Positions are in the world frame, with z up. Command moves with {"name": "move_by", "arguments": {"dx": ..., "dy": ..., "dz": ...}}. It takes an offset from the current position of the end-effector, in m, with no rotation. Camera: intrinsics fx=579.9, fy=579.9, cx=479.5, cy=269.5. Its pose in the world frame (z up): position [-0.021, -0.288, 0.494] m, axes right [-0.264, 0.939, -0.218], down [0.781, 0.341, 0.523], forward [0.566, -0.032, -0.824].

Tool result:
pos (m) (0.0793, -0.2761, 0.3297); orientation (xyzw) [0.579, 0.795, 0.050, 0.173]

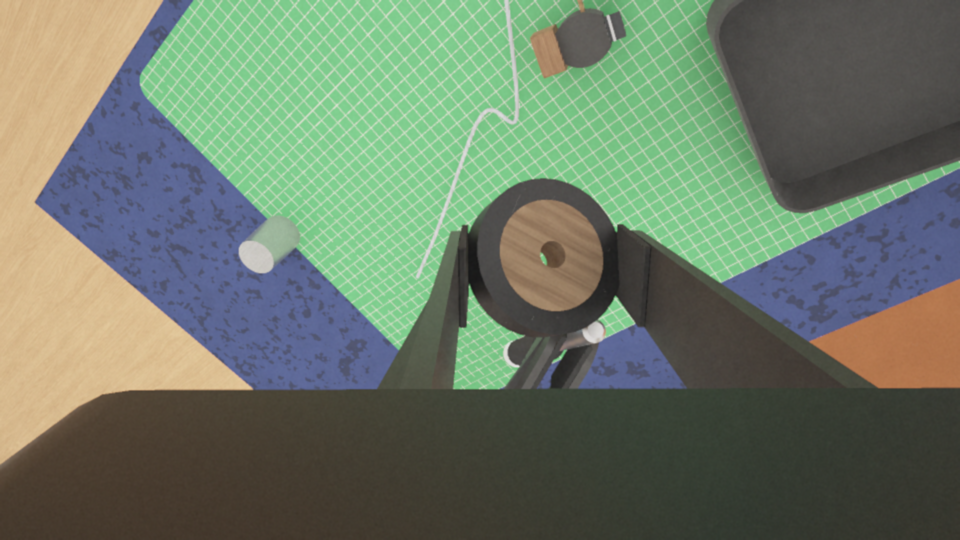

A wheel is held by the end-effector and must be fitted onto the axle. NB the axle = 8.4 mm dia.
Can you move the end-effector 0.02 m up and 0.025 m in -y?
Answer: {"name": "move_by", "arguments": {"dx": 0.0000, "dy": -0.0250, "dz": 0.0200}}
